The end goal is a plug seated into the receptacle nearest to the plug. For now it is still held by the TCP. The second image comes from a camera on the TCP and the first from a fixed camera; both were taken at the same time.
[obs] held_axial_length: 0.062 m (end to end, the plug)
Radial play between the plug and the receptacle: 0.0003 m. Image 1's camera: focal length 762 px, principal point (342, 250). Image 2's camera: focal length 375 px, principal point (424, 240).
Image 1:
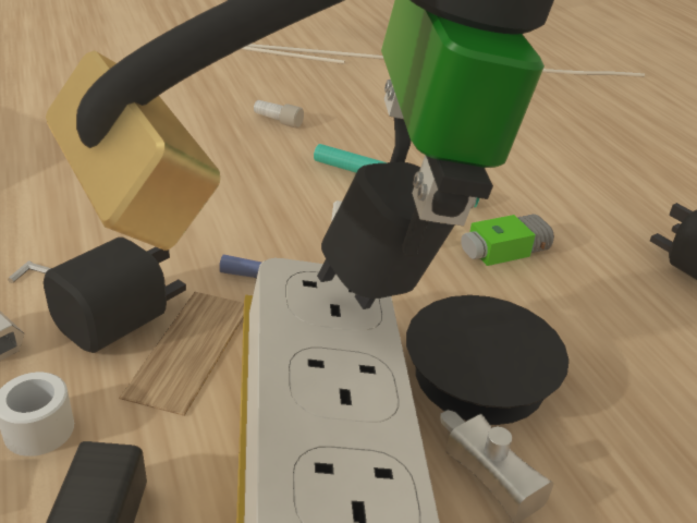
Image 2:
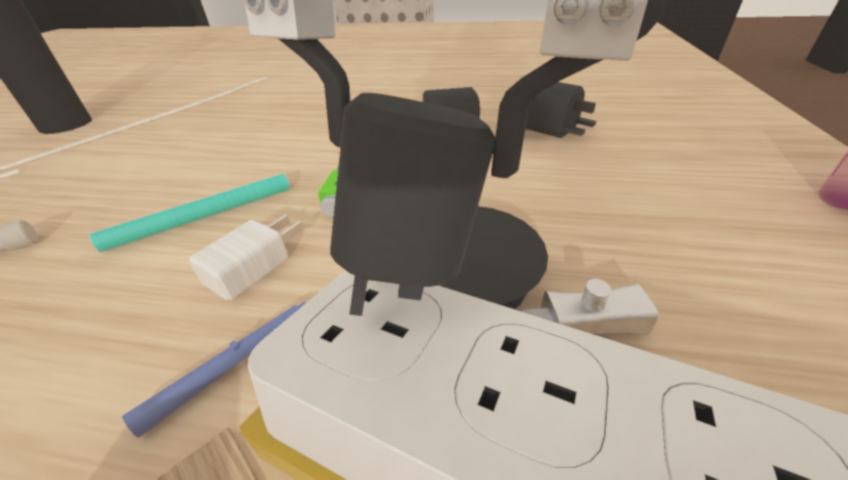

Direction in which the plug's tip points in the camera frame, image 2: [-0.20, 0.88, 0.43]

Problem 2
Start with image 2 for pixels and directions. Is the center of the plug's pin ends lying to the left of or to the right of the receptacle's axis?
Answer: Right

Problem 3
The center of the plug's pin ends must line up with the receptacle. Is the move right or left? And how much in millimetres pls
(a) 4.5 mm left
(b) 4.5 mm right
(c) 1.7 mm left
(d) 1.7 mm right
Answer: a
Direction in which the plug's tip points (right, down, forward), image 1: [-0.37, 0.70, 0.61]
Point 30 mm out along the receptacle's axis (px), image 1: (349, 247)
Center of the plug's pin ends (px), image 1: (353, 290)
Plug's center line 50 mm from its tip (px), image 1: (398, 210)
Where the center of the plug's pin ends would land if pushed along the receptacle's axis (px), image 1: (349, 302)

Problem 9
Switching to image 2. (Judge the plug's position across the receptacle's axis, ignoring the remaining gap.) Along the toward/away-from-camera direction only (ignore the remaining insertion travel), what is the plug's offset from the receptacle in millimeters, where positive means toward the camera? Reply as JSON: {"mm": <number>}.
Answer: {"mm": -5.9}

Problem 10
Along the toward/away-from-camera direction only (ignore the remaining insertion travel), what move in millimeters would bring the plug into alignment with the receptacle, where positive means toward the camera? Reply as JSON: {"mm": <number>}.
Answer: {"mm": 5.9}

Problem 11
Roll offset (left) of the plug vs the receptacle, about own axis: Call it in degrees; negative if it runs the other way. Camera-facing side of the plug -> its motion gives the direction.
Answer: -29

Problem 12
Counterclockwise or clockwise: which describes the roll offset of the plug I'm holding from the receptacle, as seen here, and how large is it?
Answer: Counterclockwise, 29°.
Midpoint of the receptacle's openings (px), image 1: (334, 299)

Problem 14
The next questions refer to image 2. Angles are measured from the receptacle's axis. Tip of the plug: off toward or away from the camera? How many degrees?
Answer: Toward, 3°

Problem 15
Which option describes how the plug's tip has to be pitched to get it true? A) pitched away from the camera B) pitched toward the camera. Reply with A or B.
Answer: A
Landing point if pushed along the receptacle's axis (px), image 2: (387, 309)

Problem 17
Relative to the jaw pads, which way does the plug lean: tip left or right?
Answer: Left
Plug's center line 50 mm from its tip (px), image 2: (414, 150)
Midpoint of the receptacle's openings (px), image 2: (375, 322)
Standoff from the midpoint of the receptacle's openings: 7.0 mm

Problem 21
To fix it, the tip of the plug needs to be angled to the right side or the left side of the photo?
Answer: It needs to be angled to the right side.
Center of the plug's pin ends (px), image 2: (387, 293)

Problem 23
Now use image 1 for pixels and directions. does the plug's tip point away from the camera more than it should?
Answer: yes
